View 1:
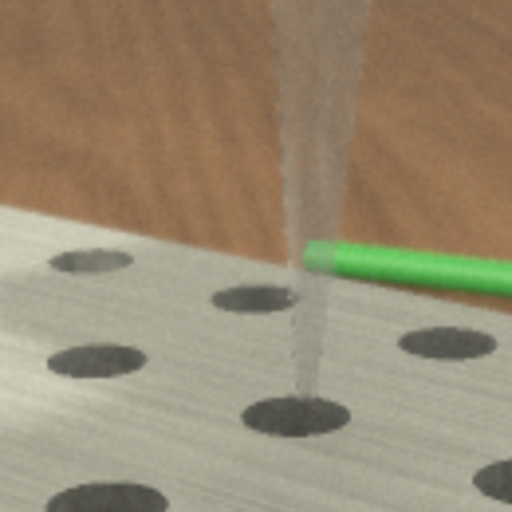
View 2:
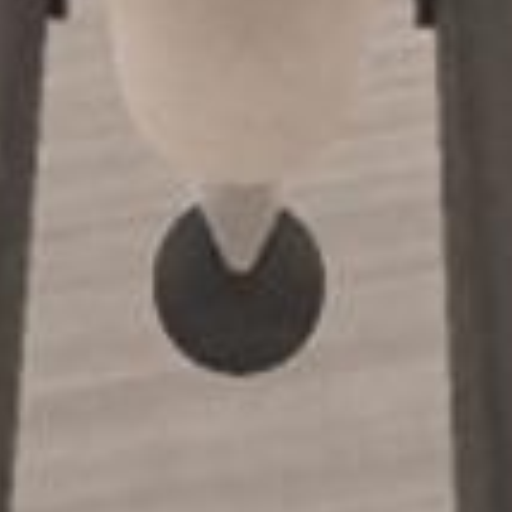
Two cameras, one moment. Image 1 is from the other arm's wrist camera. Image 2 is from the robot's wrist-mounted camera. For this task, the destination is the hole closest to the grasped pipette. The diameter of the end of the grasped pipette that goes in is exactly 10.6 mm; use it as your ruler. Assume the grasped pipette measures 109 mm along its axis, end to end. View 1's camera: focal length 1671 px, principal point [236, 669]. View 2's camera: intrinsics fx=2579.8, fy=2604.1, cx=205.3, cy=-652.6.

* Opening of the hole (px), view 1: [295, 415]
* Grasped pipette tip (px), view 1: [306, 399]
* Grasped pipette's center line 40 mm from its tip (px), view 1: [320, 13]
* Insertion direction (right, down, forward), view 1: [0.02, 0.87, 0.50]
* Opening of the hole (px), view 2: [238, 282]
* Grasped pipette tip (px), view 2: [240, 255]
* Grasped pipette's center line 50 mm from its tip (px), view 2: [242, 40]
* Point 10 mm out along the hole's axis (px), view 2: [239, 257]
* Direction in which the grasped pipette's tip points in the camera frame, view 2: [0.01, 0.52, 0.85]
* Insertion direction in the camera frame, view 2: [0.01, 0.48, 0.88]
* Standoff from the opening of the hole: 1.6 mm
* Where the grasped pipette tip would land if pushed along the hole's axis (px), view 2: [240, 259]
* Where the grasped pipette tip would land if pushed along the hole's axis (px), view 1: [306, 412]

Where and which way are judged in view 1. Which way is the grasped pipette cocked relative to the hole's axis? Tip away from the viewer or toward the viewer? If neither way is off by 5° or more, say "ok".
ok

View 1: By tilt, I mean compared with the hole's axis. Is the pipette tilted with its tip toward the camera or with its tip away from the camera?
It's tilted 1.9° with its tip toward the camera.

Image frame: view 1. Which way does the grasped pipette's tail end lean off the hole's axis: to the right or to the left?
Right

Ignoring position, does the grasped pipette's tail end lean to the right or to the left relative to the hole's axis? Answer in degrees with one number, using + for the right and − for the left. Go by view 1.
2.0

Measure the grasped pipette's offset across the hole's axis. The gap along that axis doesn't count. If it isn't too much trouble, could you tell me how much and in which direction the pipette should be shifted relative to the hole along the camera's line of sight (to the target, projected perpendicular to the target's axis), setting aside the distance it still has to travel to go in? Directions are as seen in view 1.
1.0 mm toward the camera
